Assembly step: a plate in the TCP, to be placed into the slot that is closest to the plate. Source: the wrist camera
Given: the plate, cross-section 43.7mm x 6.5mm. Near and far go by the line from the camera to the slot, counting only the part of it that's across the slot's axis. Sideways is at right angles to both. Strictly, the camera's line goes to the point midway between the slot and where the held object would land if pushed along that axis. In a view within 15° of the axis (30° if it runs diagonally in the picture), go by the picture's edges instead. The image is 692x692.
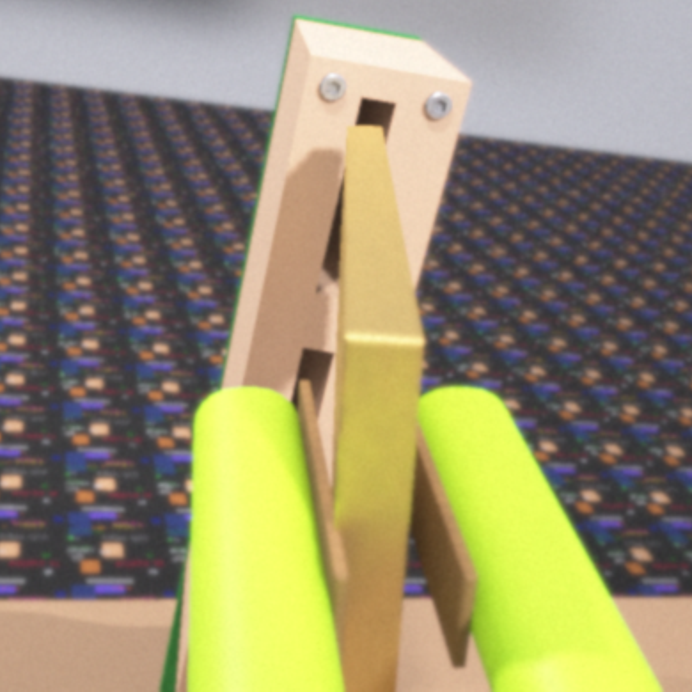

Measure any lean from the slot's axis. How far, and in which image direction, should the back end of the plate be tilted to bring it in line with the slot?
5° to the right

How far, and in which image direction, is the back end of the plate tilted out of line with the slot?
5° to the left

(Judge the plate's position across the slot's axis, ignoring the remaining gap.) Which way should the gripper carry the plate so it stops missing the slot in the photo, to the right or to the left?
It should carry it to the right.

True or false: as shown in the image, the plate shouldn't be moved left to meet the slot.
True

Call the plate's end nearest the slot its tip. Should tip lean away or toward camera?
toward

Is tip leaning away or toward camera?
away

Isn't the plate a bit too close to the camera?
No

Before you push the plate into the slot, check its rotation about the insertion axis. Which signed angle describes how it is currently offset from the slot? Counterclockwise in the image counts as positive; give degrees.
+10°

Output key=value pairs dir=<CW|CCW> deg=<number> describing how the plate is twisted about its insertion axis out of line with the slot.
dir=CCW deg=10

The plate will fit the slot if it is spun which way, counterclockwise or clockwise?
clockwise
